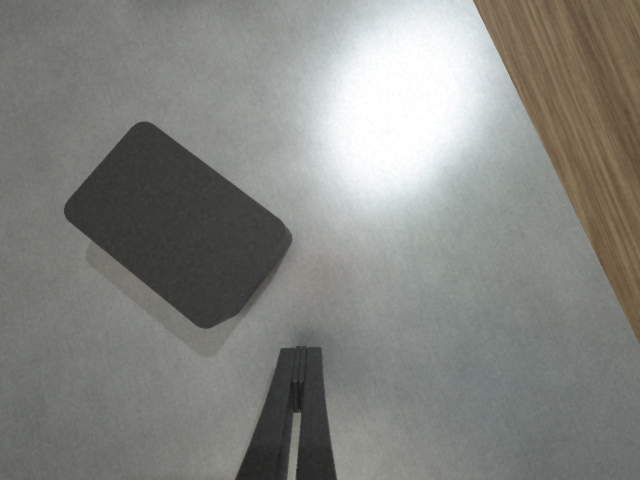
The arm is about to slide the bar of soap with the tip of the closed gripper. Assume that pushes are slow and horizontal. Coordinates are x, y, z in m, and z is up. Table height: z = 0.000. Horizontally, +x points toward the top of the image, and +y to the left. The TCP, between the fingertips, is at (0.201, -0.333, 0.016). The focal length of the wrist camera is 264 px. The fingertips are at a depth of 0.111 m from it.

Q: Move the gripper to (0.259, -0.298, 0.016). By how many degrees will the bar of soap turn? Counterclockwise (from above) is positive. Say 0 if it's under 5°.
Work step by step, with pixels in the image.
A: The push goes from (302, 360) to (224, 224).
In the image, it goes mostly up.
The center of mass is at (188, 225). Projected to the push's height, it's at (184, 223).
The push's line passes right of the center of mass.
Pushing up, right of the center of mass, turns it counterclockwise.
Answer: 15

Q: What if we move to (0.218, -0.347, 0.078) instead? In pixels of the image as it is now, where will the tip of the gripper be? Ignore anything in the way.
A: (345, 375)

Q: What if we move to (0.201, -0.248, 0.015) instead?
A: (103, 358)

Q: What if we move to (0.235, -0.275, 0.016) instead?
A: (169, 277)

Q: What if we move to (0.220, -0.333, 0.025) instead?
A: (300, 315)
